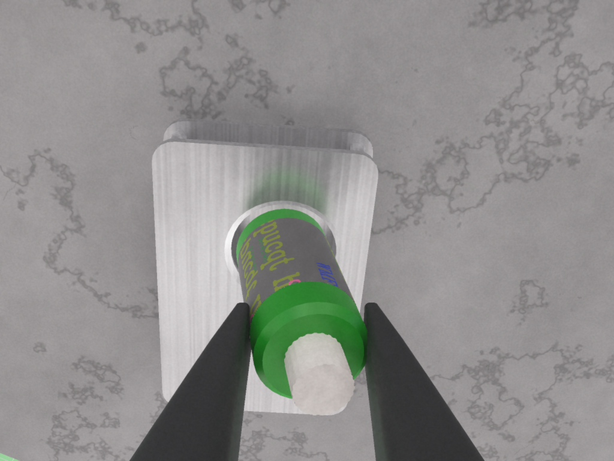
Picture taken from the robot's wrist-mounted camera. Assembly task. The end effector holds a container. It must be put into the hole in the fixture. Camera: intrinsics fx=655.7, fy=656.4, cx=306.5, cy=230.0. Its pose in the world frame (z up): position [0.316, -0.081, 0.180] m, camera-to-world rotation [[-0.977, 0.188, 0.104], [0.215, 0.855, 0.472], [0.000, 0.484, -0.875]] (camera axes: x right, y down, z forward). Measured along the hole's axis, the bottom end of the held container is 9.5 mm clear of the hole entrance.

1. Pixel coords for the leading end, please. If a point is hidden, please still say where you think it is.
x=281, y=247

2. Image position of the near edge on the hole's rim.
x=286, y=206

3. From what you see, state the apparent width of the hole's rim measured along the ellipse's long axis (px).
106

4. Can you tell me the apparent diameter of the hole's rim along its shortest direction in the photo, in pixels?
90

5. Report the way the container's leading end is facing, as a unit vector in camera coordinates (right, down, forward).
[-0.17, -0.43, 0.89]

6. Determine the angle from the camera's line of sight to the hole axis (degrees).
31

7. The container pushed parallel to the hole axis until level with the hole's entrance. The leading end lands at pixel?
x=282, y=233

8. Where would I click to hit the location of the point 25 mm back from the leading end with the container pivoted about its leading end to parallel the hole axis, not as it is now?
x=278, y=292

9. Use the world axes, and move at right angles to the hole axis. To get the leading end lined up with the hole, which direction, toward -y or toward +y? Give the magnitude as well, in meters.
0.0078 m +y

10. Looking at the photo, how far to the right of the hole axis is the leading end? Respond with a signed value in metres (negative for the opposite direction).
-0.0009

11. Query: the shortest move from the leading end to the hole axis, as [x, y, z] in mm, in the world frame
[1.4, 7.8, 0.0]

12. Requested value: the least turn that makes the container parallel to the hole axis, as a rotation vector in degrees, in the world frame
[-1, 10, 0]

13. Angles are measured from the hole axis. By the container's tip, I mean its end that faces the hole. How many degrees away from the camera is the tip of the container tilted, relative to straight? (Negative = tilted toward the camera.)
4°

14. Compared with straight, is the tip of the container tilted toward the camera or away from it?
The tip is tilted 4° away from the camera.

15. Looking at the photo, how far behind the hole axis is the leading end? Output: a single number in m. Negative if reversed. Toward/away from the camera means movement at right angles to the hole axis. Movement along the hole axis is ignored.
-0.0079

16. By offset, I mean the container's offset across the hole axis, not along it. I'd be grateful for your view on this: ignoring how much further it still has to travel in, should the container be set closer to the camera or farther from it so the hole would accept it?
farther

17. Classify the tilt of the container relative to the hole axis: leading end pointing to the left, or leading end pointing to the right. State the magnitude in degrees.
10 deg left

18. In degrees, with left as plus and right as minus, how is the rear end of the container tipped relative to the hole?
-10°
